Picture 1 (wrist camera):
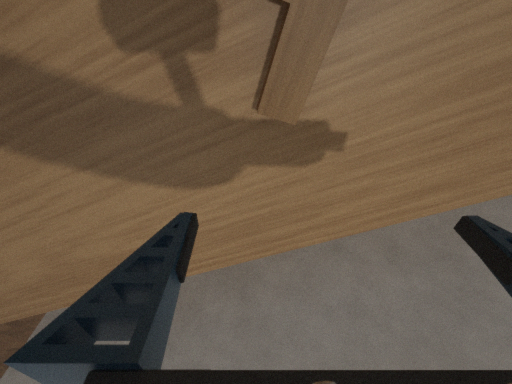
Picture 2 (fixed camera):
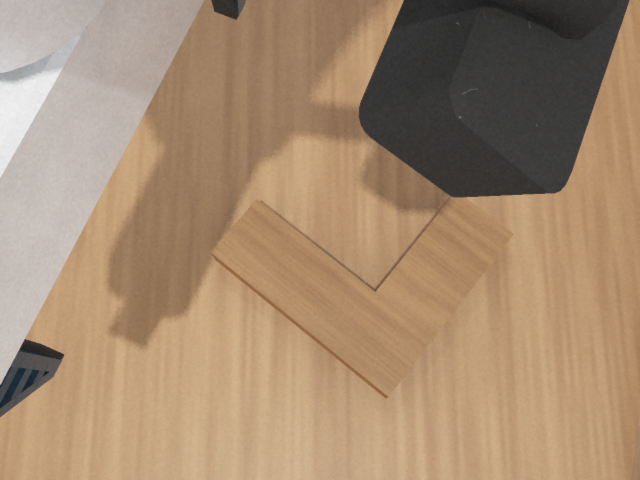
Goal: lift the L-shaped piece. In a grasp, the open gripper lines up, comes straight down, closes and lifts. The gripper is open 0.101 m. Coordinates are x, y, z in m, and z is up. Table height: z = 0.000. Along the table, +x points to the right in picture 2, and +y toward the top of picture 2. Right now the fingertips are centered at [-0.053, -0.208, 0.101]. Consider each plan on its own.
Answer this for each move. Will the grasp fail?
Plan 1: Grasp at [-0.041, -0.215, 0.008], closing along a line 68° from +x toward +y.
No
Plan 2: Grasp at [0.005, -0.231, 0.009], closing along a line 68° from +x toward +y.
No
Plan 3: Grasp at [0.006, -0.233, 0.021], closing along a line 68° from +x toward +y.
Yes
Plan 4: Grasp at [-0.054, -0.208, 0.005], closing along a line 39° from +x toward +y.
Yes
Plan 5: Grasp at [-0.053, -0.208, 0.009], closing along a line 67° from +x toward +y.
Yes
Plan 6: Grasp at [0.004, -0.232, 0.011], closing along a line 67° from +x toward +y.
No
